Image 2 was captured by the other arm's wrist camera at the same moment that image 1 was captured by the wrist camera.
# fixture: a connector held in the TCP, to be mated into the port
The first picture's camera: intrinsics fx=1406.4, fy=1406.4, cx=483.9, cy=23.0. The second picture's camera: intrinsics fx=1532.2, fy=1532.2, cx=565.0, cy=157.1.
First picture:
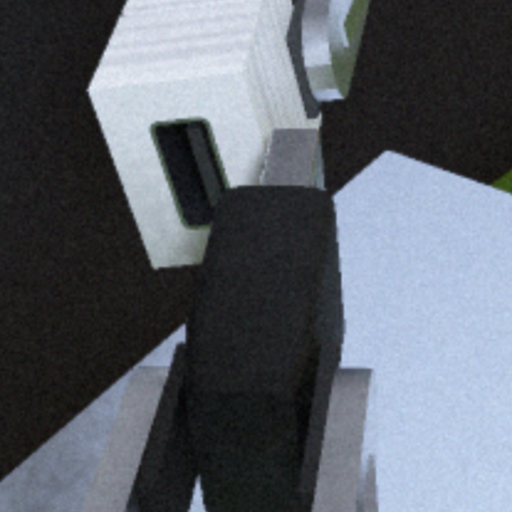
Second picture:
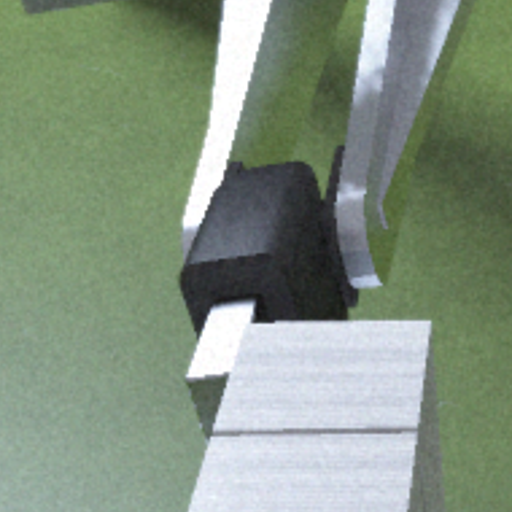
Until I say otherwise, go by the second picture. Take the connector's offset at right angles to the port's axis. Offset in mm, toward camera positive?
-3.7 mm
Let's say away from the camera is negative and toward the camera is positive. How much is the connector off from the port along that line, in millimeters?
-3.7 mm
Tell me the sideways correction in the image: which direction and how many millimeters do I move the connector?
Right, 9.7 mm
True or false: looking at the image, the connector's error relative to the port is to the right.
False
